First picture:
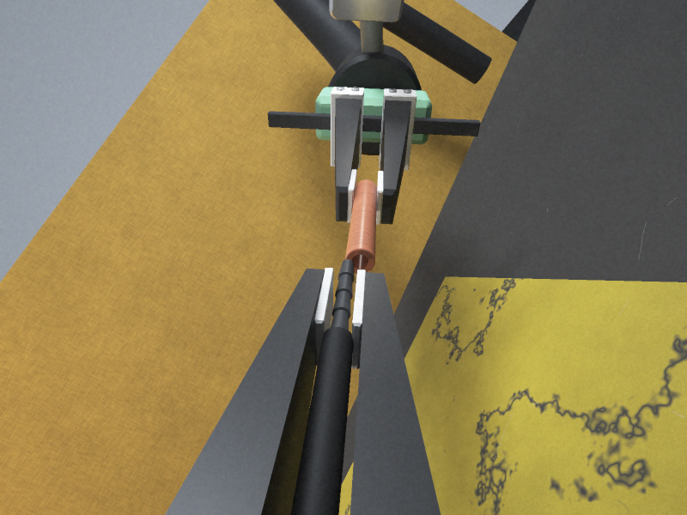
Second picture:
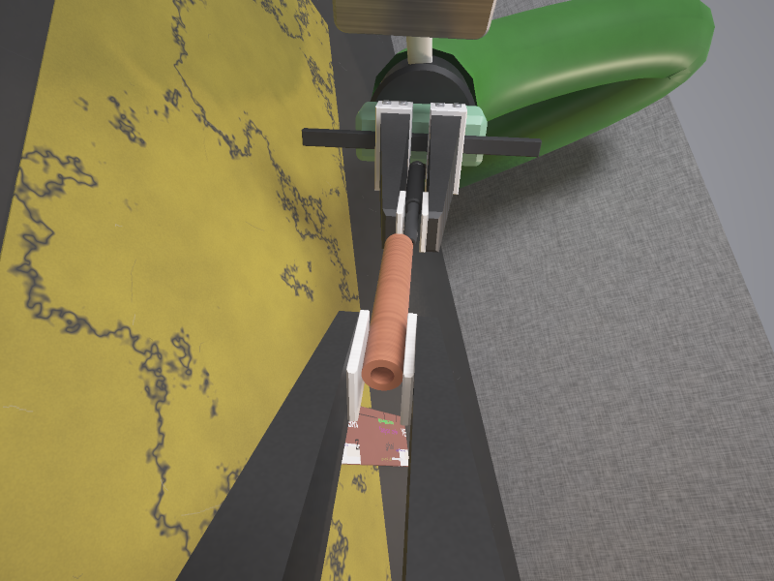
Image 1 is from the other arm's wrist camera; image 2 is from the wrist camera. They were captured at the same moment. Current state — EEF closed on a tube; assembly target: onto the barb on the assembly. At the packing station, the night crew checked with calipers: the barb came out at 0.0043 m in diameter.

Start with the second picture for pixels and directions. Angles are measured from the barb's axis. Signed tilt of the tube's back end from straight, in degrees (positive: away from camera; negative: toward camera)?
+2°
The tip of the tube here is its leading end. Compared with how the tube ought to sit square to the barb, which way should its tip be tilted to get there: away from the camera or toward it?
Away from the camera
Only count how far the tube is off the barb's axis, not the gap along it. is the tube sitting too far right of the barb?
no
